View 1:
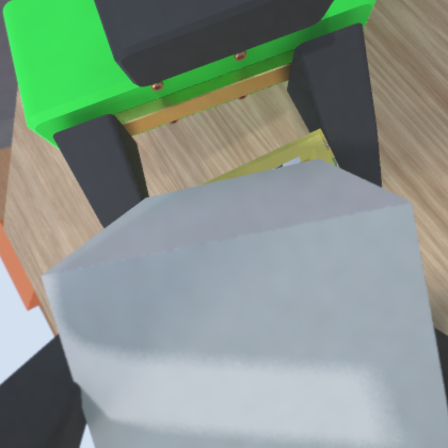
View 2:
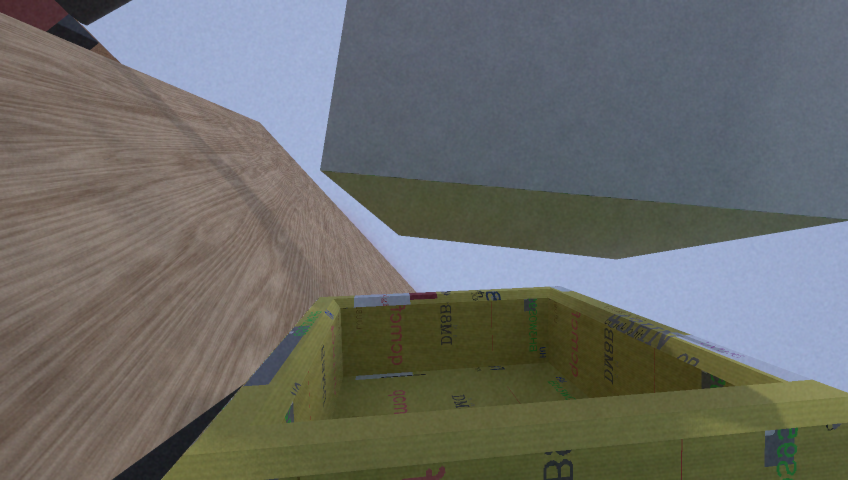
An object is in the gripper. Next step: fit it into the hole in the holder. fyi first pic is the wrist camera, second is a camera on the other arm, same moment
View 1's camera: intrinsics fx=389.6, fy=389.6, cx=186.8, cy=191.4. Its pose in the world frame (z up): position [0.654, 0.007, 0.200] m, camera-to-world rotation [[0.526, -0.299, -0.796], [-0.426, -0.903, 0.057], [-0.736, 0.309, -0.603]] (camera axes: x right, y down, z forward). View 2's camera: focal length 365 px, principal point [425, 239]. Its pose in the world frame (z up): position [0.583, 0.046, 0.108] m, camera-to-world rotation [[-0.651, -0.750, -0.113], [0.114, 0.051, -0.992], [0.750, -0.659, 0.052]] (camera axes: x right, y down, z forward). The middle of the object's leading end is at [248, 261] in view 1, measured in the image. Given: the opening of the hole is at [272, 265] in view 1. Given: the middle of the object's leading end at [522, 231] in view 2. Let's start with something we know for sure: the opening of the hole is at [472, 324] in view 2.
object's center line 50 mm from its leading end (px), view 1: [250, 363]
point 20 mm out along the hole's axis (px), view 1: [283, 276]
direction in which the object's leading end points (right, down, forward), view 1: [0.15, -0.17, 0.97]
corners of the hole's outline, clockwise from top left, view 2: [340, 300], [547, 290], [750, 376], [276, 413]
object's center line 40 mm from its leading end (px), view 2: [543, 10]
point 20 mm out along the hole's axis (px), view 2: [470, 217]
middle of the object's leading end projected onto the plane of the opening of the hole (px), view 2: [523, 334]
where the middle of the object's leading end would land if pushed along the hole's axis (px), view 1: [243, 254]

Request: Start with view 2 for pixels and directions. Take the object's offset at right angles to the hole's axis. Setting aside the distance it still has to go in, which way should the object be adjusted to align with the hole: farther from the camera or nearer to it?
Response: Farther

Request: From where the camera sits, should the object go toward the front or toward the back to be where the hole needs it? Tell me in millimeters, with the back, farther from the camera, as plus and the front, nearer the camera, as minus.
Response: +5.0 mm

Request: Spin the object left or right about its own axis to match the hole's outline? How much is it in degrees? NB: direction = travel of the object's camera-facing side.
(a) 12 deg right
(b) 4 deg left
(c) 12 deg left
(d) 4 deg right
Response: a

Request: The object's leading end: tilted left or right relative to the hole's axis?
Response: left

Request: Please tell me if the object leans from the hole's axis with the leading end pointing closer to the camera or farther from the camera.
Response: closer

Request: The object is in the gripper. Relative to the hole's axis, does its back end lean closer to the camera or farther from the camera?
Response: farther

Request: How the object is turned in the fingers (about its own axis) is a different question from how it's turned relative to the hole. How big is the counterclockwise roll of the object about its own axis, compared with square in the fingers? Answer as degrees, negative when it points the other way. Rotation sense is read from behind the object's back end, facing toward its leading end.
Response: +14

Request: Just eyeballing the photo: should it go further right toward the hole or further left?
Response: It should go further left.

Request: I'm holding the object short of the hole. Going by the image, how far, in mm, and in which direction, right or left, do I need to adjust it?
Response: 8.9 mm, left

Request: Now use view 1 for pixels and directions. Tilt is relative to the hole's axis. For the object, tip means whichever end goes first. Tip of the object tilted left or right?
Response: Right

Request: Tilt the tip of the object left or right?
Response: Left

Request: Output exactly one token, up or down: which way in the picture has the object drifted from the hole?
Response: up
